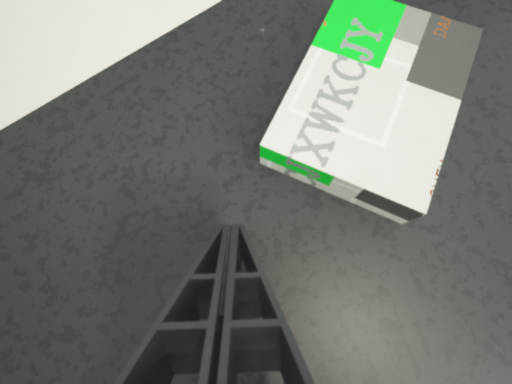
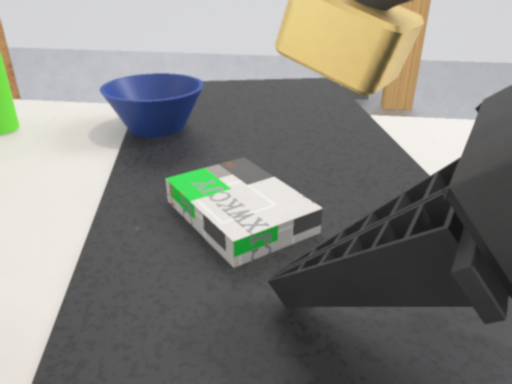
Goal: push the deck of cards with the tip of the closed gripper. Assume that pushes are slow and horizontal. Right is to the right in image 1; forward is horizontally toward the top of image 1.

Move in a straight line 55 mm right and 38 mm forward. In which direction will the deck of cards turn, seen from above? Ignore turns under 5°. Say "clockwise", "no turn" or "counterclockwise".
counterclockwise

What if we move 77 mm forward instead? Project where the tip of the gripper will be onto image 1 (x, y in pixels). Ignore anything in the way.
(237, 61)
